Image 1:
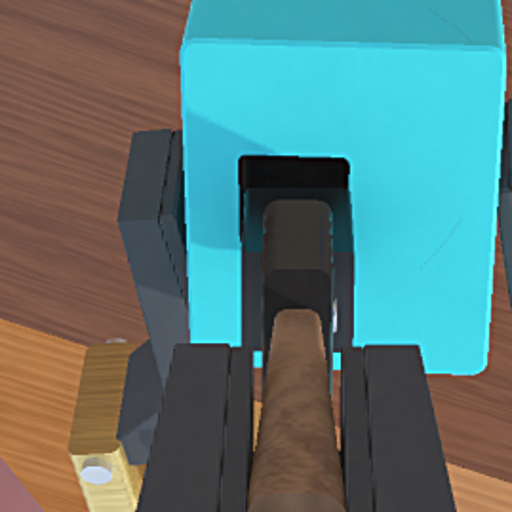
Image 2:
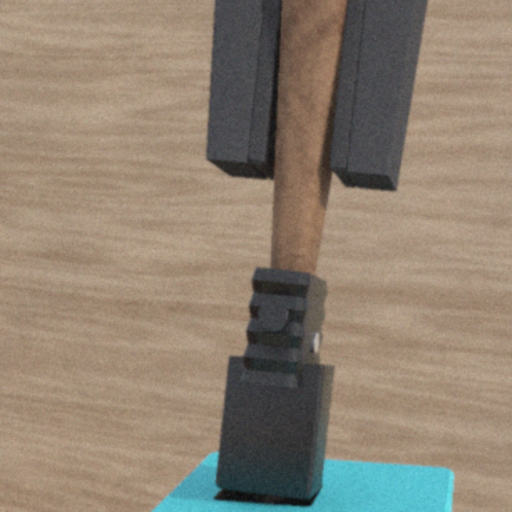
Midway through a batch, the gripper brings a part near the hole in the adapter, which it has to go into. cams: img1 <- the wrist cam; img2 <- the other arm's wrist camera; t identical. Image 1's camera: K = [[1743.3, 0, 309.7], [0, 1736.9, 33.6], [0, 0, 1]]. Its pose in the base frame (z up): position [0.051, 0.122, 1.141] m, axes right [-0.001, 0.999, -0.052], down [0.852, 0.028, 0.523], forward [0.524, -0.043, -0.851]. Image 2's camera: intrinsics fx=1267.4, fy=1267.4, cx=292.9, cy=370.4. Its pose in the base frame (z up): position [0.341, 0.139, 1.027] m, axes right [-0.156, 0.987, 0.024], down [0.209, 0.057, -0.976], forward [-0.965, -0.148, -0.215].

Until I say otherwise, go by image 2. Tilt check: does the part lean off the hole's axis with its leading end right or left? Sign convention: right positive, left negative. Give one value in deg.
-4

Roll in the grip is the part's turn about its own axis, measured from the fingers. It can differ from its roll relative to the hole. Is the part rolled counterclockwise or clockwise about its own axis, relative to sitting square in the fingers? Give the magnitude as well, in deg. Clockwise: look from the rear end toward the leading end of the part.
0°

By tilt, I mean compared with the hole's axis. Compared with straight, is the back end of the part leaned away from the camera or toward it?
Away from the camera

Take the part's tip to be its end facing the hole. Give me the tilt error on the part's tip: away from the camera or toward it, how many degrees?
Toward the camera, 8°

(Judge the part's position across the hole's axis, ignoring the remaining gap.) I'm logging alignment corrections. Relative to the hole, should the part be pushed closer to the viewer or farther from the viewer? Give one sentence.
It should be pushed farther from the viewer.

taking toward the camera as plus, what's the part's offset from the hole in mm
+3.6 mm
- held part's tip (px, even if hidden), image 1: [297, 233]
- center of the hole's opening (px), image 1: [293, 202]
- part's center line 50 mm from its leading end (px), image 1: [296, 473]
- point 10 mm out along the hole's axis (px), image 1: [288, 250]
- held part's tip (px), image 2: [269, 488]
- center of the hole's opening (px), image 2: [269, 491]
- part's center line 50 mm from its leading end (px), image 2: [310, 115]
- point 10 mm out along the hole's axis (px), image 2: [272, 419]
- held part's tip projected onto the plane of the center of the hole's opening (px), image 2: [269, 498]
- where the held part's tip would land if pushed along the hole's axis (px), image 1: [298, 227]

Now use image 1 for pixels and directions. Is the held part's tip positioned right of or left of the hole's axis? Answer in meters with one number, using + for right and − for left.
0.0008

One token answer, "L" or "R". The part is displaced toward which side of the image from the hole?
R
